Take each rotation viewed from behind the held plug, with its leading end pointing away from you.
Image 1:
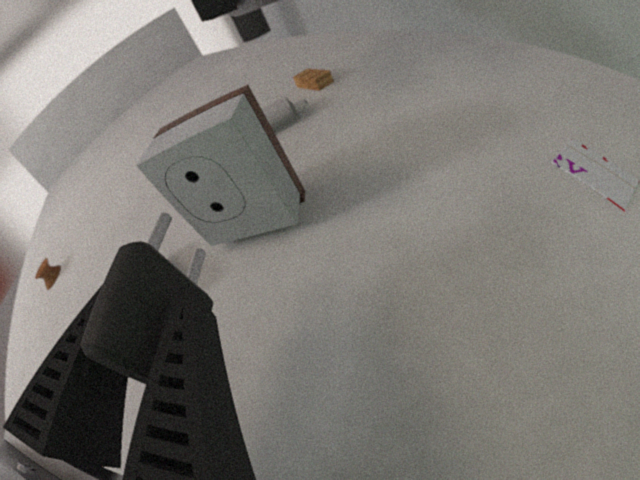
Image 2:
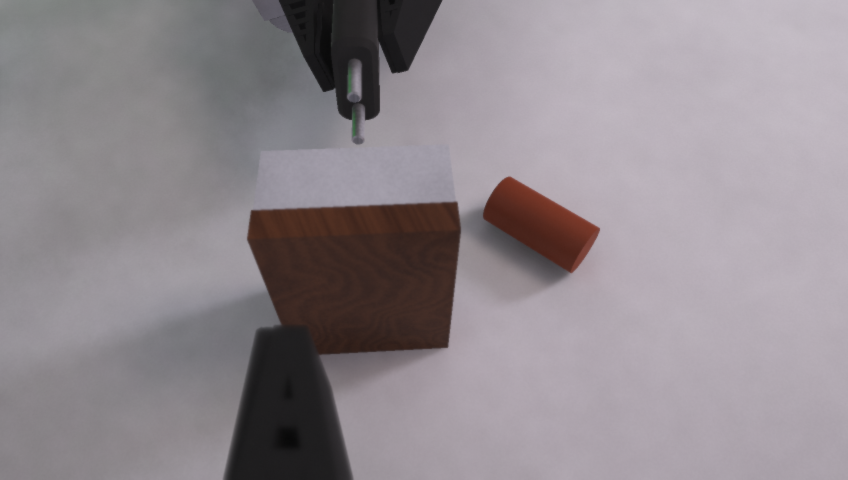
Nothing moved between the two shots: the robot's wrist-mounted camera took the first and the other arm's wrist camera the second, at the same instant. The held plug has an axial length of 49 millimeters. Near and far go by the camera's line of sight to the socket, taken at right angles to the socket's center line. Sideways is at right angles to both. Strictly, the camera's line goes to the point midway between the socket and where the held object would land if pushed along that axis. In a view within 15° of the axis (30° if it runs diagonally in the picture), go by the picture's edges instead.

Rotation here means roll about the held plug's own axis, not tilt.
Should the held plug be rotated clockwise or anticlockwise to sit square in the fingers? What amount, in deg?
17° clockwise
